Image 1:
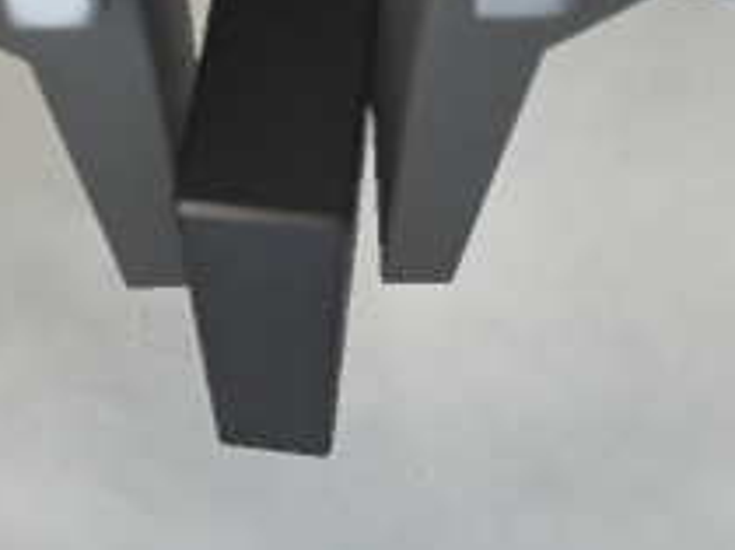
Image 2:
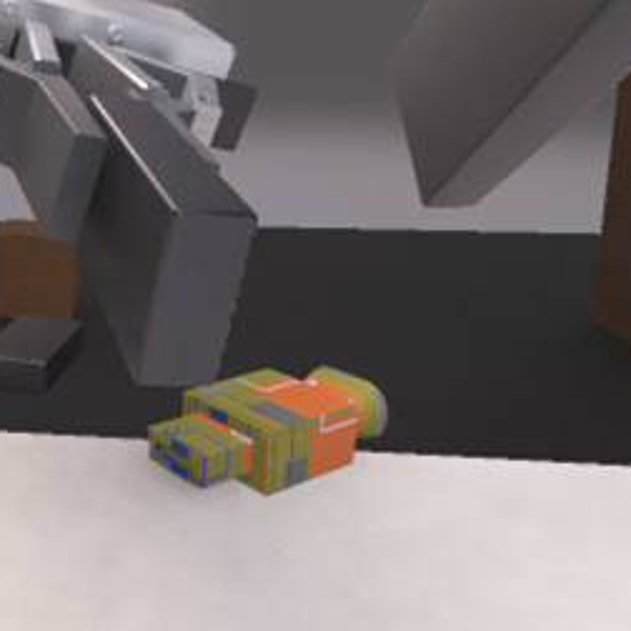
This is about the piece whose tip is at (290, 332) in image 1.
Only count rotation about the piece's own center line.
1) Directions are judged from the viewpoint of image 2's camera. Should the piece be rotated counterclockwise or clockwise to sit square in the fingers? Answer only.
clockwise
